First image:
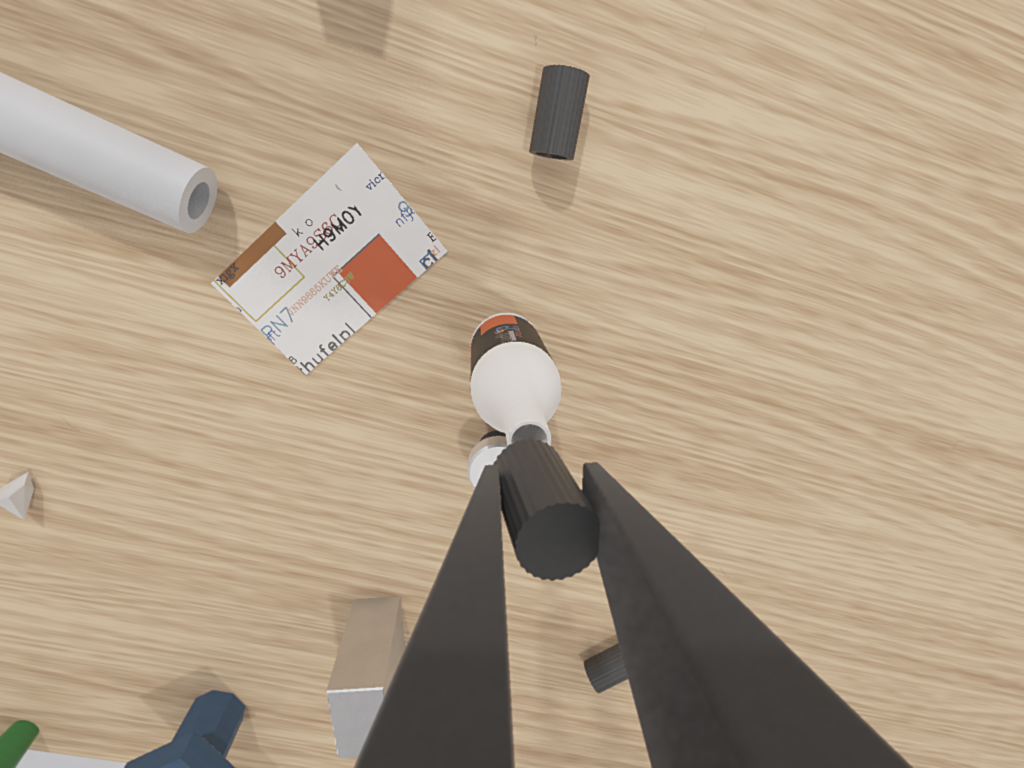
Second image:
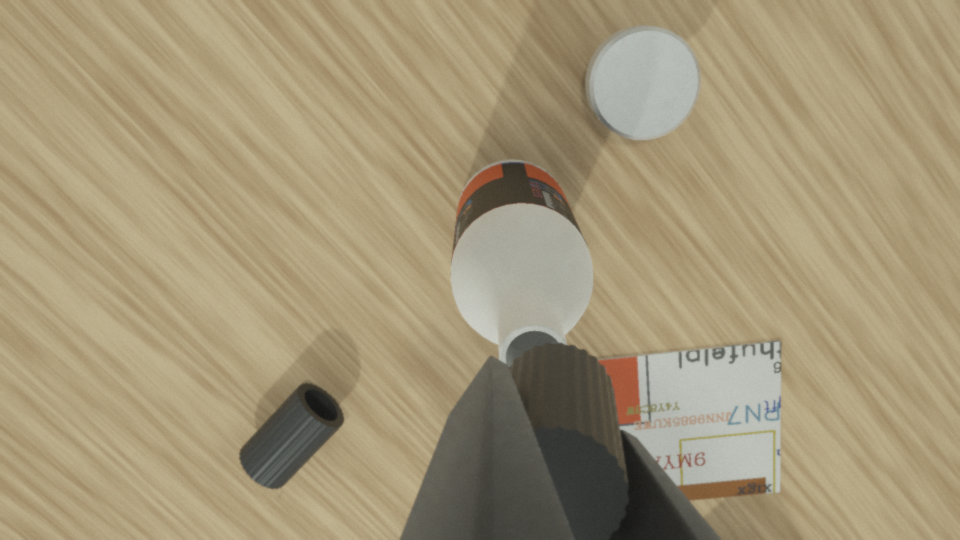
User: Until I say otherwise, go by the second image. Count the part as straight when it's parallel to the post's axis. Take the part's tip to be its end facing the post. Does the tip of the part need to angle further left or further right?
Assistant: Further left

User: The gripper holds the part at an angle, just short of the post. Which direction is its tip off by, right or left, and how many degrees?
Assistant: Right, 5 degrees

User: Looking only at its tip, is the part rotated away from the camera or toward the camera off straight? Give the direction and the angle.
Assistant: Away from the camera, 4°

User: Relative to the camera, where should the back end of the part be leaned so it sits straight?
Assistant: Away from the camera

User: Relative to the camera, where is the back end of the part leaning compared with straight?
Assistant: Toward the camera

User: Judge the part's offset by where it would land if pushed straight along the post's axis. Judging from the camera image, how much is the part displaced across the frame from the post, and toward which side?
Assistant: 2.5 mm toward the right
